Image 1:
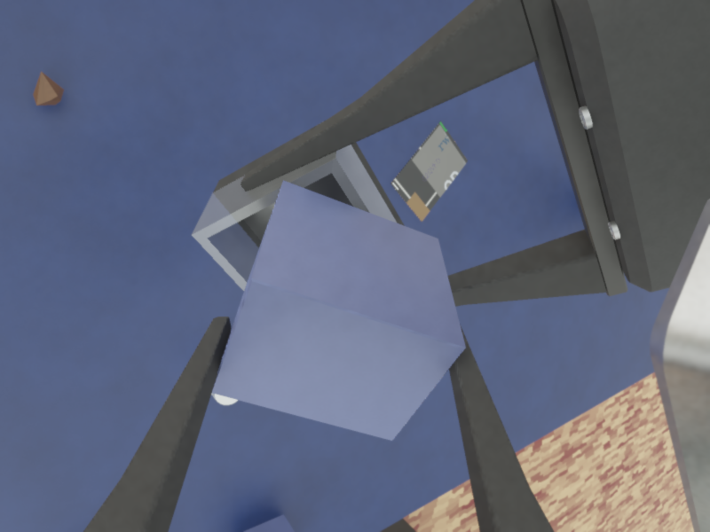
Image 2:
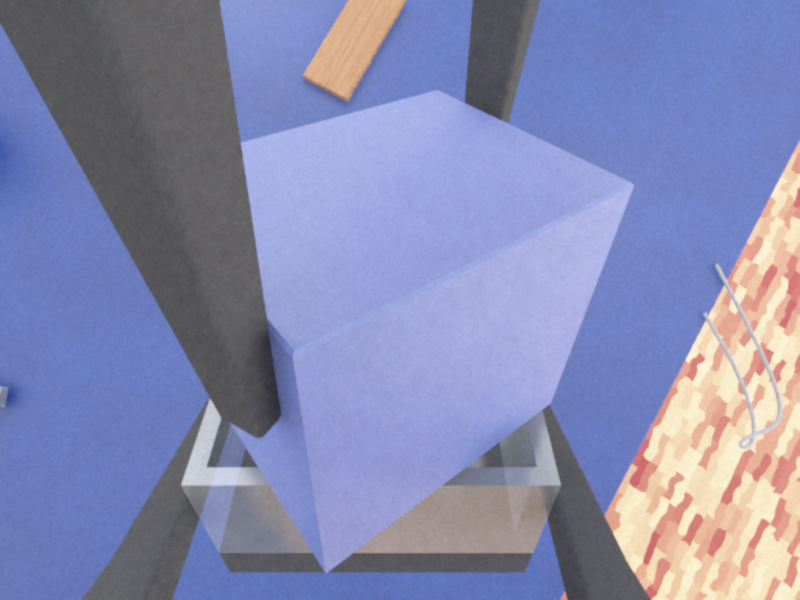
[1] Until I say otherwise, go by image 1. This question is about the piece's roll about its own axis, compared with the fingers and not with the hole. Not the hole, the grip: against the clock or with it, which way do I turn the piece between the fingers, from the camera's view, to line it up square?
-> against
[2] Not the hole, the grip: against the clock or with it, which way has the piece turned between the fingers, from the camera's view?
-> with
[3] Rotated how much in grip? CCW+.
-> -22°
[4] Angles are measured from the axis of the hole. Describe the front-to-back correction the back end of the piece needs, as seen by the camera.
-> Leaning away from the camera
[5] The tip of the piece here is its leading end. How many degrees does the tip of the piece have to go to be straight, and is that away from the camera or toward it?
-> 2°, toward the camera
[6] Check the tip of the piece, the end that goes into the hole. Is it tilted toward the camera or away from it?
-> Away from it
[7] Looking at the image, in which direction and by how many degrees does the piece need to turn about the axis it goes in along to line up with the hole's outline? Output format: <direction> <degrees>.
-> clockwise 38
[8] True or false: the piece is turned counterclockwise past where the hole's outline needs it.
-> True
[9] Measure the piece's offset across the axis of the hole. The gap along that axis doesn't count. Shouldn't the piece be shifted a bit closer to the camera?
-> No
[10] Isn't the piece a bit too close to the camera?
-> Yes
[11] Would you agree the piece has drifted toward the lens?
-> Yes
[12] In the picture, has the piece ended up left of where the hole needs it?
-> No
